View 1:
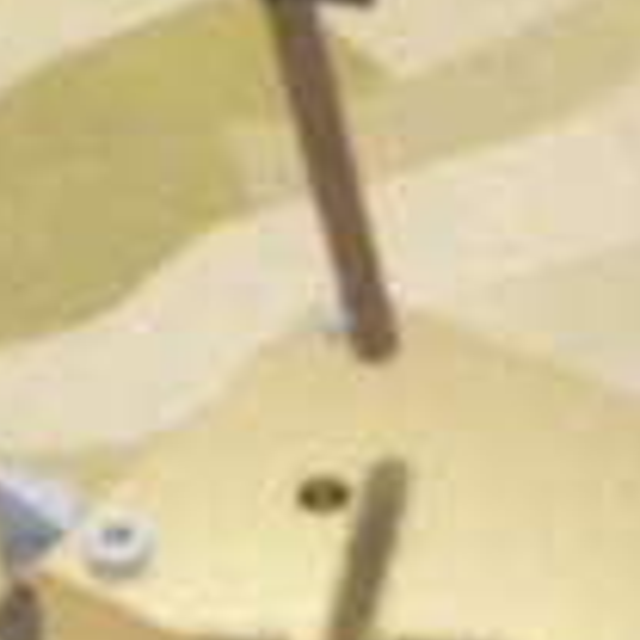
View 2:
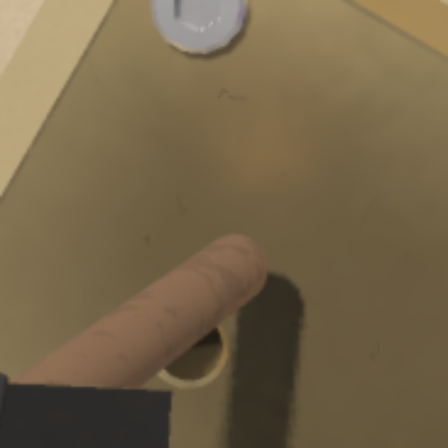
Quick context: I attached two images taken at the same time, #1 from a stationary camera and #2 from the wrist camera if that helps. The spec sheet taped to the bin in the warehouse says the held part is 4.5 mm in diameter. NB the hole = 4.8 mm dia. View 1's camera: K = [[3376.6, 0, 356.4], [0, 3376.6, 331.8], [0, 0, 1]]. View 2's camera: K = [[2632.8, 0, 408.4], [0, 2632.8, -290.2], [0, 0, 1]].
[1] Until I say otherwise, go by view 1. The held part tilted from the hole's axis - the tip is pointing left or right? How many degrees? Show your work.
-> Tip at [378, 352]
30 mm back along its center line: [311, 90]
If it were straight, that would be at [365, 87]
The difference has a component of 54.4 px left
At about 11.68 px/mm, that's 54.4 / 11.68 = 4.7 mm
Its back end leans asin(4.7 / 30) = 9° that way, so its tip points right
=> right, 9°
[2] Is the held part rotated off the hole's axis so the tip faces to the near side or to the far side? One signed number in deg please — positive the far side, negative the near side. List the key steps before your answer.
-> If it were straight, the held part would be seen about 49° from end-on
It's seen about 51° from end-on
Its back end leans 51 - 49 = 2° to the far side, so its tip points to the near side
=> -2
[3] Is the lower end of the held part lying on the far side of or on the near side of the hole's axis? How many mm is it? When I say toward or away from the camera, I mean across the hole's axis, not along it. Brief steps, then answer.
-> View 1: tip at [378, 352], hole at [323, 494]
View 2: tip at [236, 266], hole at [187, 347]
Let g be the gap along the axis, d the offset away from view 1's camera, and s the offset to the right in view 1
s ≈ 5.7 mm
In view 1 it looks 12.6 mm out along the axis: 0.73 g + 0.69 d - 0.01 s = 12.6
In view 2 it looks -6.1 mm out along the axis: 0.28 g - 0.76 d - 0.59 s = -6.1
Solving: g = 10.3 mm, d = 7.4 mm
=> far side, 7.4 mm
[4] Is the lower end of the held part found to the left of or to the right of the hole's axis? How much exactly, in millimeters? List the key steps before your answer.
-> Tip at [378, 352], hole at [323, 494]
Gap along the axis ≈ 10.4 mm
Pushed straight in, it lands at [382, 436]
Its miss has a component of 61.8 px right
Scale that way ≈ 10.81 px/mm
Offset = 61.8 / 10.81 = 5.7 mm
=> right, 5.7 mm
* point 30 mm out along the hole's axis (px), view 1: [307, 240]
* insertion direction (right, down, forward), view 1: [0.04, 0.76, 0.65]
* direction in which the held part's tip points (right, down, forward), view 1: [0.19, 0.75, 0.63]
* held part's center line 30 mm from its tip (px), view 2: [81, 381]
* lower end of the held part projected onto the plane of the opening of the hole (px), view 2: [256, 234]
